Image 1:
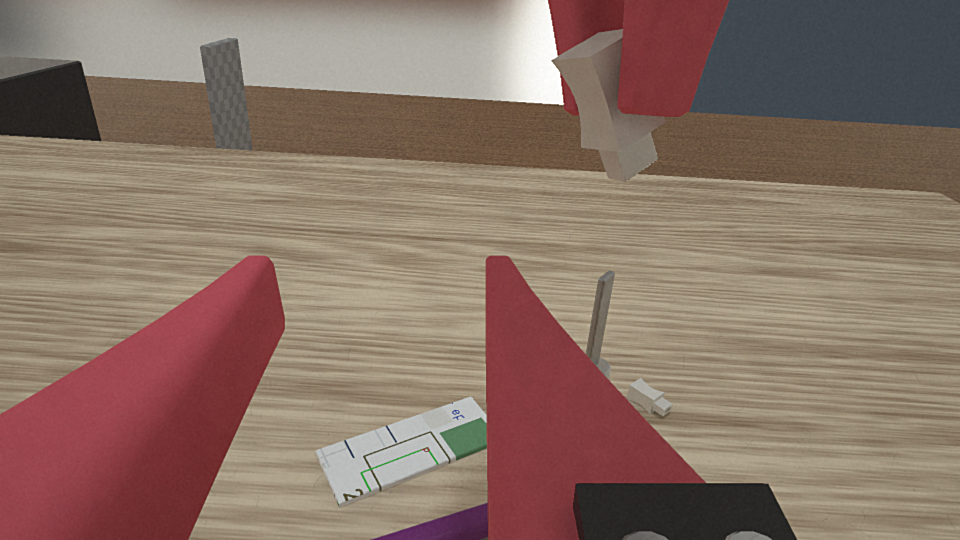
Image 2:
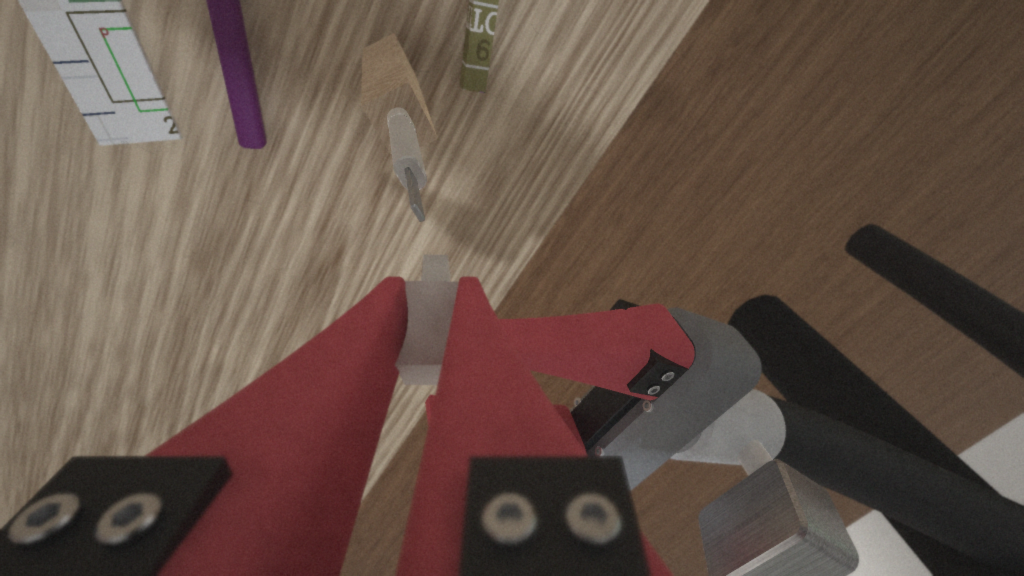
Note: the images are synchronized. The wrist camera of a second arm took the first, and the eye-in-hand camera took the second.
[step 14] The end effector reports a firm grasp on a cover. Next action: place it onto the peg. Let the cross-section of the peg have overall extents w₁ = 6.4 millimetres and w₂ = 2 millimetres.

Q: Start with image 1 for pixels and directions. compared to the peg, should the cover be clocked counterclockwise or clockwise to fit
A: counterclockwise

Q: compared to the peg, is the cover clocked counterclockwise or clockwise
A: clockwise

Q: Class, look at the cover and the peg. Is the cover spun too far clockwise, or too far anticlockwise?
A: clockwise

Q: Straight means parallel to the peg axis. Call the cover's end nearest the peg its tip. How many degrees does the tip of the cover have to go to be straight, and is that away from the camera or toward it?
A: 9°, toward the camera

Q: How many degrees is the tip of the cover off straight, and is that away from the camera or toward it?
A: 9°, away from the camera

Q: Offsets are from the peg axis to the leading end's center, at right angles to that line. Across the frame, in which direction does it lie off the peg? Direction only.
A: right

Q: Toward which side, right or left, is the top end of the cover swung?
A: left

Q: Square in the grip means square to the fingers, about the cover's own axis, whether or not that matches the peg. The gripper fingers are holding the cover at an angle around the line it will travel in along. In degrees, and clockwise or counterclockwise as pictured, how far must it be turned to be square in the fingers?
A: 3 degrees, counterclockwise

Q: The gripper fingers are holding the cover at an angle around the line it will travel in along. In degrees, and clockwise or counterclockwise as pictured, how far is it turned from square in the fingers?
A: 3 degrees, clockwise

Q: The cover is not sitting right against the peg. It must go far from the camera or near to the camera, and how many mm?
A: Far from the camera, by 1.6 mm.

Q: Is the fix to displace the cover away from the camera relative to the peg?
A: Yes

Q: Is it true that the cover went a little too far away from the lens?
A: No
